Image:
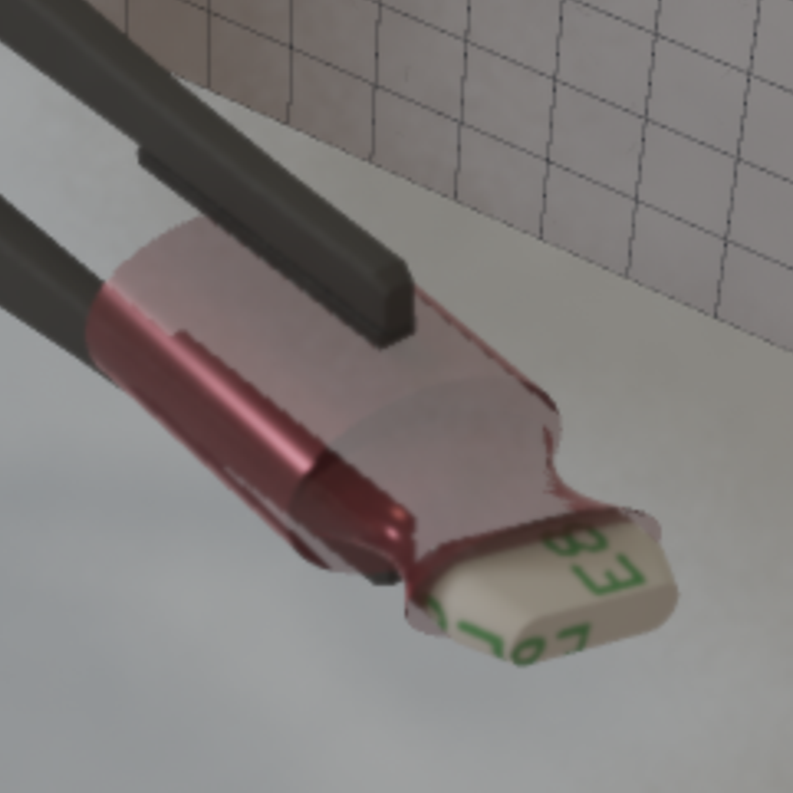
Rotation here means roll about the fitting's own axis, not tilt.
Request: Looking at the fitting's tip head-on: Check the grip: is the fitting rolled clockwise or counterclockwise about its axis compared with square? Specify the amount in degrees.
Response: clockwise, 16°
